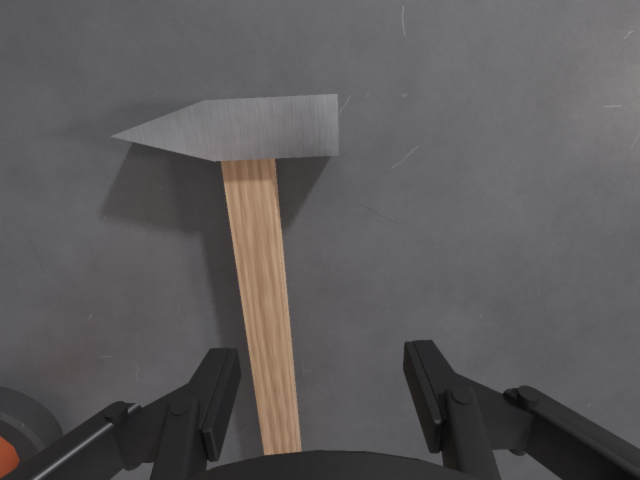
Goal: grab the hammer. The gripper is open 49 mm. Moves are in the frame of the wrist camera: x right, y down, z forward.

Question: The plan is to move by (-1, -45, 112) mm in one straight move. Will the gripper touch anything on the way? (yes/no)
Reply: yes

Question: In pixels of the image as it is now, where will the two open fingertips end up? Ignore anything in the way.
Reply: (279, 225) and (358, 222)

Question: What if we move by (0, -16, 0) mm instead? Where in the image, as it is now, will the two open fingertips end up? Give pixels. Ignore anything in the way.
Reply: (241, 306) and (404, 300)

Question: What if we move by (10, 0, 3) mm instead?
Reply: (274, 358) and (433, 352)
